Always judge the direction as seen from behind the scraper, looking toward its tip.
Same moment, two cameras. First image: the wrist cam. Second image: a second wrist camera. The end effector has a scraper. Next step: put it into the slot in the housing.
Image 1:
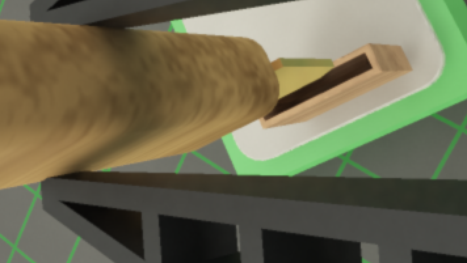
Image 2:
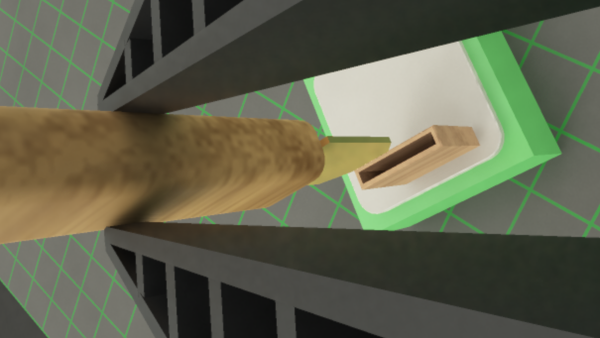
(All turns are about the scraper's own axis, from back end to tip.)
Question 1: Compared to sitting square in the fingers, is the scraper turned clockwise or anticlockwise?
Anticlockwise
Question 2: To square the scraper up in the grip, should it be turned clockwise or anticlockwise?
Clockwise
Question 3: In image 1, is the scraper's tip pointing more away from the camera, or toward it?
Away
